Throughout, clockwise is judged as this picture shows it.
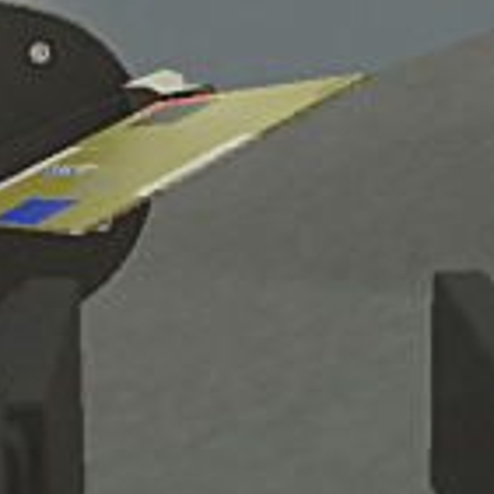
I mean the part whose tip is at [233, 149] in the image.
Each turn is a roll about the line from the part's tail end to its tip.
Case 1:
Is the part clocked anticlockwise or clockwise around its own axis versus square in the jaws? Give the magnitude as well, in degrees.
5.4° anticlockwise
